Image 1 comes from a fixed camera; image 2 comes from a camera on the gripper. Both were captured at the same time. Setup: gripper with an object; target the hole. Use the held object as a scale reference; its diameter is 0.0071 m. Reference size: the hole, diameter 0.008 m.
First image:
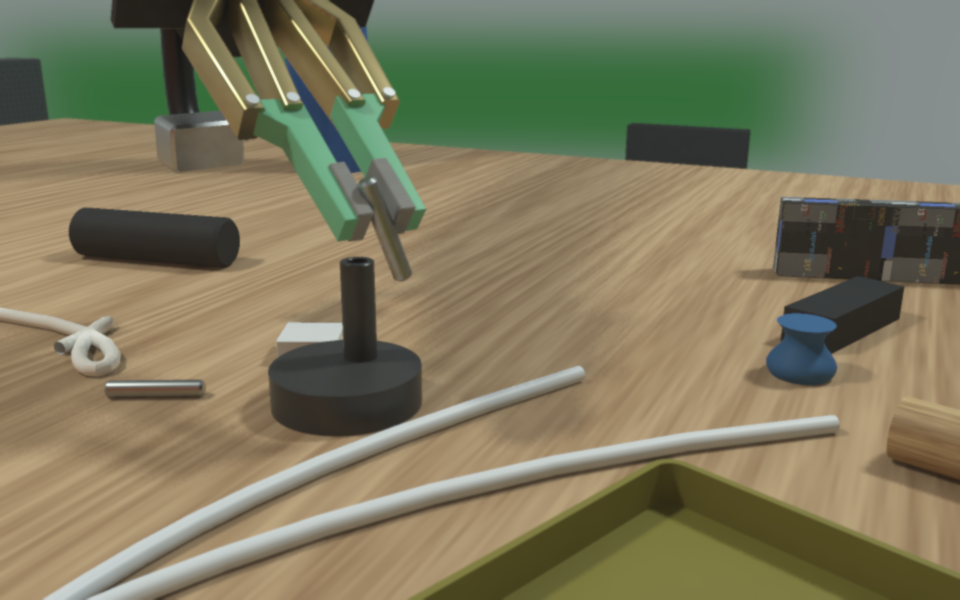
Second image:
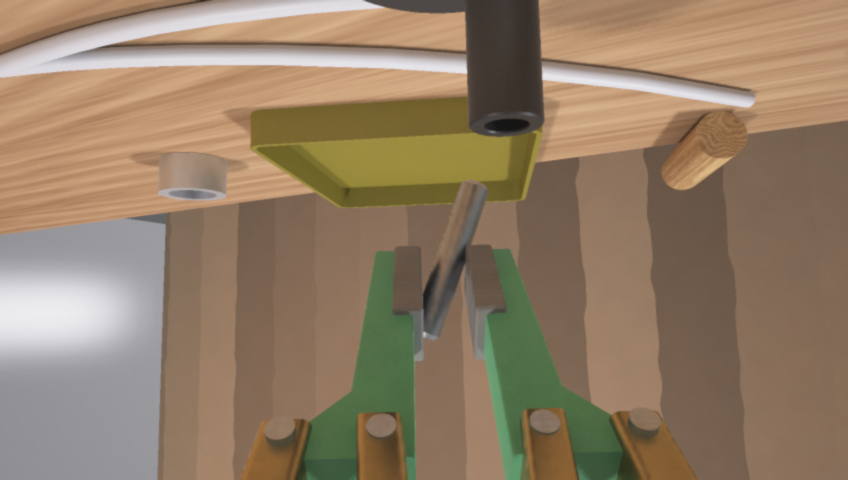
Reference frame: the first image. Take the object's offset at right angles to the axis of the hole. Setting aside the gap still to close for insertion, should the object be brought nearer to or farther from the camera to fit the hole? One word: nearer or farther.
farther
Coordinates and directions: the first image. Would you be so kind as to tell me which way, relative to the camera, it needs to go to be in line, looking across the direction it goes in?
Away from the camera
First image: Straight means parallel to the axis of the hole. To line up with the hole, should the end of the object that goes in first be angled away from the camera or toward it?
toward
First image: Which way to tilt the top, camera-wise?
Away from the camera.
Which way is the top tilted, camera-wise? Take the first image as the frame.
Toward the camera.
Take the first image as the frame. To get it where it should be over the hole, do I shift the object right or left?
left
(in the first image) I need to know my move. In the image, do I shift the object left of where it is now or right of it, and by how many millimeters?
Left of it, 17.2 mm
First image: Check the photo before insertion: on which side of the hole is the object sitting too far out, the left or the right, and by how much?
The right, 17.2 mm
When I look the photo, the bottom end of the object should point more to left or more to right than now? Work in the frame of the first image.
left
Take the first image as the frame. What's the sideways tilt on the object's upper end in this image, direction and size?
Left, 18°
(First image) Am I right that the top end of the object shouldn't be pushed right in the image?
No
